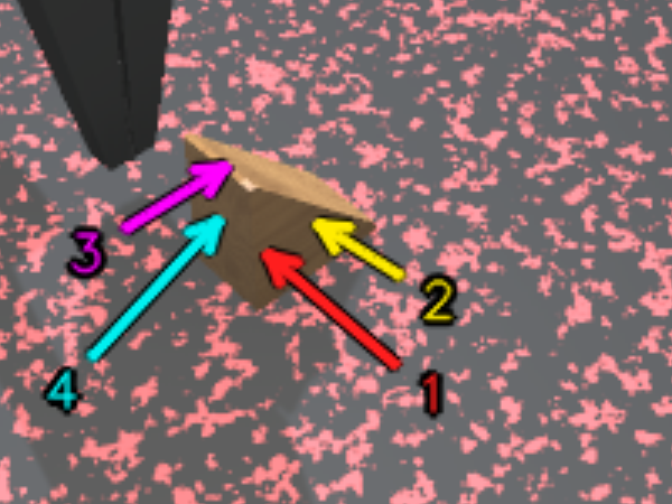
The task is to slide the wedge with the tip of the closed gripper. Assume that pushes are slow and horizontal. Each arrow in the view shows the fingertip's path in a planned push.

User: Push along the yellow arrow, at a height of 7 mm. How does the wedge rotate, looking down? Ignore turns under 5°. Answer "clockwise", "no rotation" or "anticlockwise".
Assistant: anticlockwise
